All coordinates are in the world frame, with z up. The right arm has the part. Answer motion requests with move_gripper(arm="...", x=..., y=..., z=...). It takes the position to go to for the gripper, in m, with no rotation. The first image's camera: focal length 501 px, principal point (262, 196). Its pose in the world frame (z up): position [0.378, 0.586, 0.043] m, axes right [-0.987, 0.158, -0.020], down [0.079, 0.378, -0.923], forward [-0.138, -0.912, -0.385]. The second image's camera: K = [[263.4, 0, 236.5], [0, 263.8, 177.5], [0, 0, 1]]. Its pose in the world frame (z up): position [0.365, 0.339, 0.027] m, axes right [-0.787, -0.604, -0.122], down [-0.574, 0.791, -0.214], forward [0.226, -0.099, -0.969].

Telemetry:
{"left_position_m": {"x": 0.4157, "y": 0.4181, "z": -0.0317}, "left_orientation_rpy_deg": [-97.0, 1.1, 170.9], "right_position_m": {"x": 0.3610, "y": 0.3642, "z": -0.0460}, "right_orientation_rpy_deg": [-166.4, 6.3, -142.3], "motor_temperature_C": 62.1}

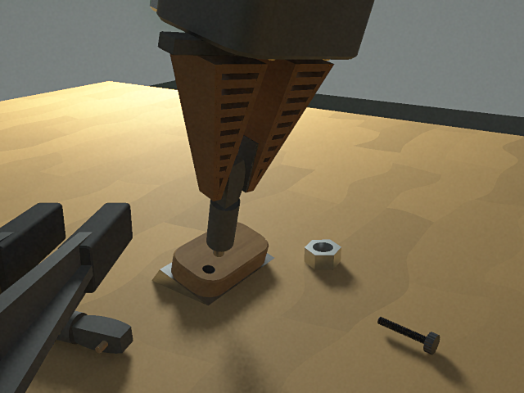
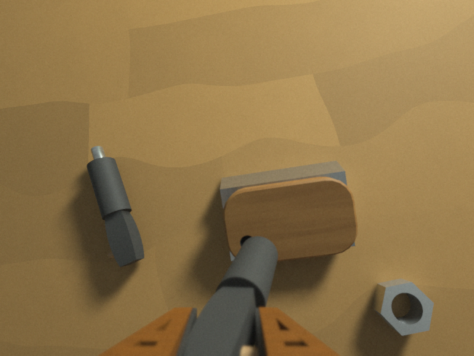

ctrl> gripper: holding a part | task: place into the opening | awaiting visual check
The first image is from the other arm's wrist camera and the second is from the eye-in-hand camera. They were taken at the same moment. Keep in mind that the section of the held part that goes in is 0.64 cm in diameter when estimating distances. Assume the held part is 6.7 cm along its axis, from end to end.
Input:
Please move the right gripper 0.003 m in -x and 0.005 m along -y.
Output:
move_gripper(arm="right", x=0.3580, y=0.3592, z=-0.0460)
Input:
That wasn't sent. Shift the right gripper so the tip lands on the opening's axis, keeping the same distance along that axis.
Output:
move_gripper(arm="right", x=0.3656, y=0.3698, z=-0.0462)
